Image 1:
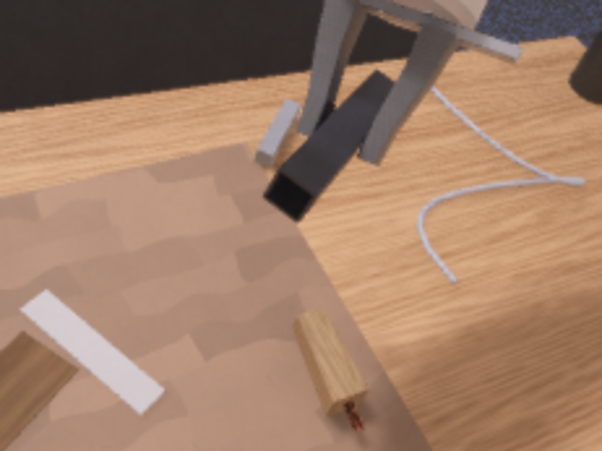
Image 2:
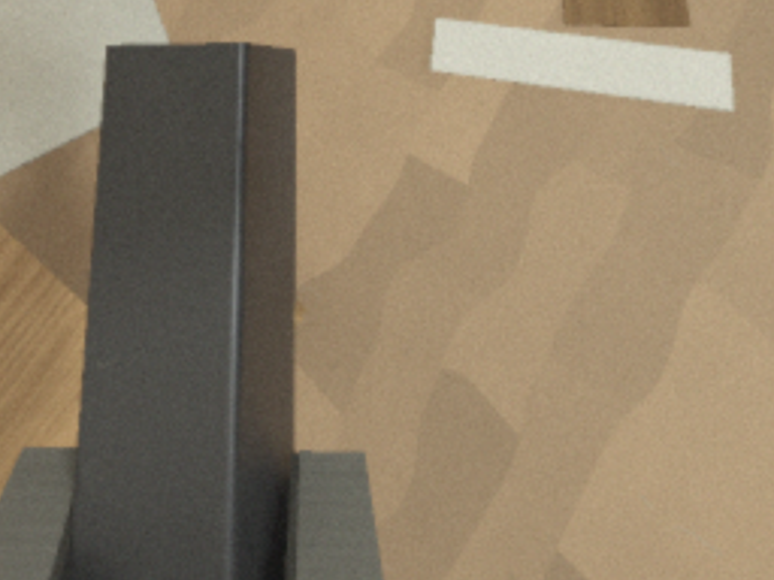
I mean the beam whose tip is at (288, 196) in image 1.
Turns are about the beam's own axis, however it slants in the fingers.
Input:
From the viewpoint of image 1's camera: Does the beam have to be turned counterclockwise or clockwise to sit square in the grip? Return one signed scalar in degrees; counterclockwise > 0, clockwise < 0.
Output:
17
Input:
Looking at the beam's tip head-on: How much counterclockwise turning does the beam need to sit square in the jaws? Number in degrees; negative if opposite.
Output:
17
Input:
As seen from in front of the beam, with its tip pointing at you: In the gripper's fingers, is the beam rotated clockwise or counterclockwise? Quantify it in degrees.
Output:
17 deg clockwise
